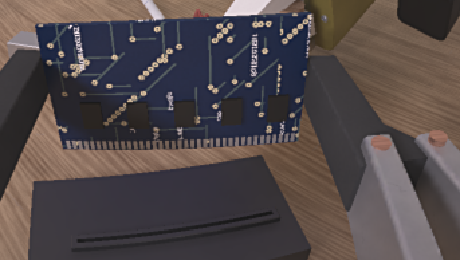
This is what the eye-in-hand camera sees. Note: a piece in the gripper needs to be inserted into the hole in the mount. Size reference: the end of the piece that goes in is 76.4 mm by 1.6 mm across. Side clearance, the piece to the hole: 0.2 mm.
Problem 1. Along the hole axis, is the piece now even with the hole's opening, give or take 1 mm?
No
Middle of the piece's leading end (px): (179,147)
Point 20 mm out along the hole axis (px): (178,196)
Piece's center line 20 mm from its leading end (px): (176,97)
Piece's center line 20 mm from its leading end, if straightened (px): (180,97)
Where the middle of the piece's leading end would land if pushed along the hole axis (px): (178,230)
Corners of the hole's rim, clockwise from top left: (80,238), (268,211), (270,214), (80,242)

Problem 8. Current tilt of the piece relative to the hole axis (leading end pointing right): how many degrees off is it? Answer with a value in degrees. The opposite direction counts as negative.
3.2

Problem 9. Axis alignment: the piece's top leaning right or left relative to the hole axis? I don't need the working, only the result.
Left

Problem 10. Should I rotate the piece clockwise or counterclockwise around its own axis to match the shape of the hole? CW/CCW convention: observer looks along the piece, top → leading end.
Counterclockwise

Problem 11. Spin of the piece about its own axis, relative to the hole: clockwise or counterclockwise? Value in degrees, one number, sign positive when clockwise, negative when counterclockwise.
11.8

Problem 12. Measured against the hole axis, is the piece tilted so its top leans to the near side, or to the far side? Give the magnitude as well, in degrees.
0.7 degrees to the near side
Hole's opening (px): (178,230)
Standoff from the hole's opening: 43.4 mm
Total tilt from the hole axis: 3.2 degrees
